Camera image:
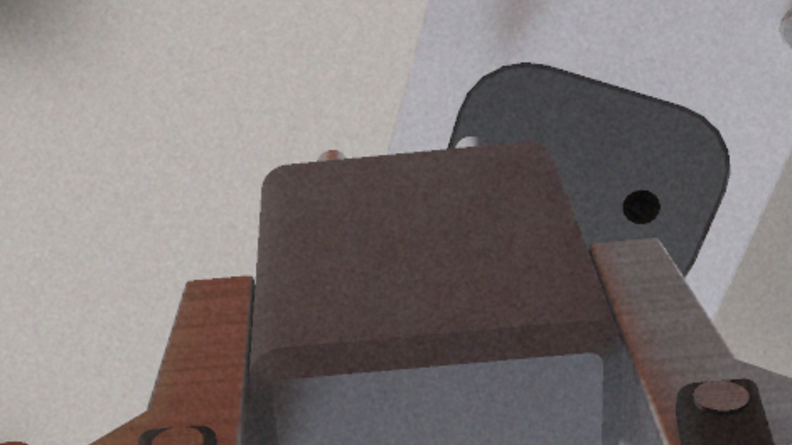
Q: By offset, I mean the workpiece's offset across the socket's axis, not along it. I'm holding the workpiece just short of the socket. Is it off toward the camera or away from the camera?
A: It's off toward the camera.
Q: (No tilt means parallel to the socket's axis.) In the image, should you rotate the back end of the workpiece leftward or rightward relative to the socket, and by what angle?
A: Leftward, 13.2°
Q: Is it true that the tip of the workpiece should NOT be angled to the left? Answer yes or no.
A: yes
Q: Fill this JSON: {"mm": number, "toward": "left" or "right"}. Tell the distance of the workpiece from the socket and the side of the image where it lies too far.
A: {"mm": 25, "toward": "left"}
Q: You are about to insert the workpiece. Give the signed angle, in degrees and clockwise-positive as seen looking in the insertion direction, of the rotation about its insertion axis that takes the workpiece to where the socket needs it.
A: +18.6°
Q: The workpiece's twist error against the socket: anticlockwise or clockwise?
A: The twist error is anticlockwise.
